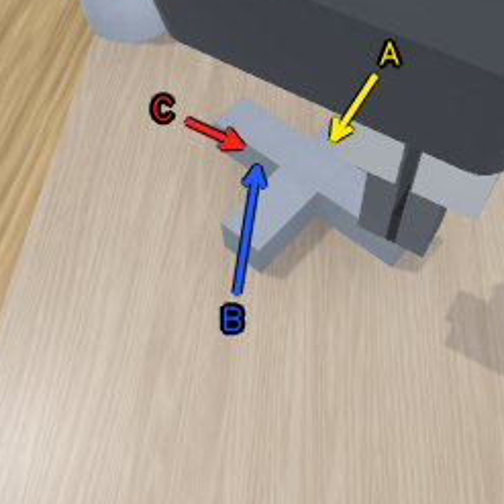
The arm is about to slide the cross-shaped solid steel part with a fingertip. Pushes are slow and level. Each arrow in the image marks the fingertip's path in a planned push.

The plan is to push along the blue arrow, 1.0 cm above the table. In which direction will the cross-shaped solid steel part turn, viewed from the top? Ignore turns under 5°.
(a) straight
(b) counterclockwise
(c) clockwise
c
